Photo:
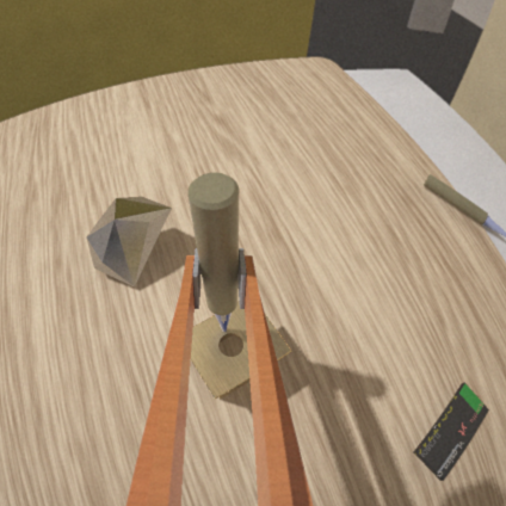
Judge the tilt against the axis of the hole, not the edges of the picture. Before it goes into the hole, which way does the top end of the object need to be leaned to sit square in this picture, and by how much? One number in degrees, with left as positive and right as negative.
-2°
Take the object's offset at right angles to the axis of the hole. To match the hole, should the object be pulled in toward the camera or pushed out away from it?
Pulled in
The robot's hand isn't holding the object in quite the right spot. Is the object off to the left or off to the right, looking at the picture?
It's off to the left.
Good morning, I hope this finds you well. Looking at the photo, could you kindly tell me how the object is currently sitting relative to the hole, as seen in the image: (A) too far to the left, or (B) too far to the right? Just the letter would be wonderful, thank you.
A
